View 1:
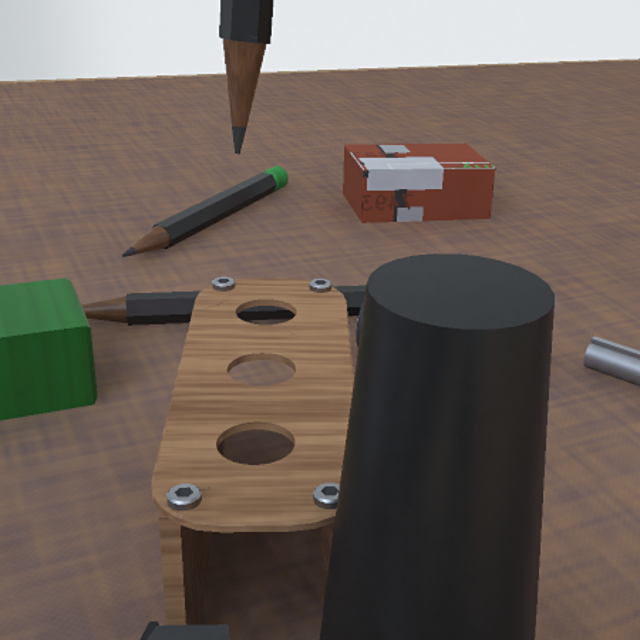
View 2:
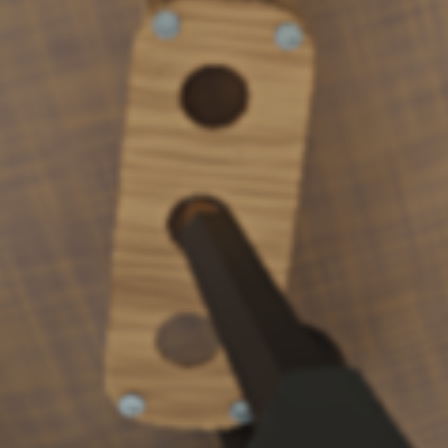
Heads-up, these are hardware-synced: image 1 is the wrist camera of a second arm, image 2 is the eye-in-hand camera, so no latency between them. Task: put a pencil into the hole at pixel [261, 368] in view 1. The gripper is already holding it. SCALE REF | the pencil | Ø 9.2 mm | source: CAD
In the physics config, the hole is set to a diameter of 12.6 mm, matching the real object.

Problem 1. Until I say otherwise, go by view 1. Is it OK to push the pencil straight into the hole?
No. Swing the pencil's tail end 5 degrees to the left and 7 degrees toward the viewer, pivoting on its leading end. Move the pencil 3.9 mm to the right and 19.9 mm toward the viewer. Then slide it straight in.
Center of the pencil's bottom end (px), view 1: (237, 153)
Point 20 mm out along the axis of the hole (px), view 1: (260, 268)
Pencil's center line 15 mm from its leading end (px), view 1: (242, 70)
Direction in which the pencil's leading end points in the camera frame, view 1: [-0.12, 0.94, 0.32]
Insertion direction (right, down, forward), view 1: [-0.06, 0.89, 0.45]
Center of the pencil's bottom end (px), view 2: (192, 198)
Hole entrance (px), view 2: (200, 225)
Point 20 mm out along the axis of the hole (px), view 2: (207, 273)
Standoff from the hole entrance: 34.9 mm
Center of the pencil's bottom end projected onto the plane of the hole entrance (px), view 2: (183, 122)
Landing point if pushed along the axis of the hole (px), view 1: (240, 322)
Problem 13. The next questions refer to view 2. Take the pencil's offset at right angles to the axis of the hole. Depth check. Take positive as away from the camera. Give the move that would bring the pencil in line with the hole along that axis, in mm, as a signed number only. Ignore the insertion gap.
+20.2
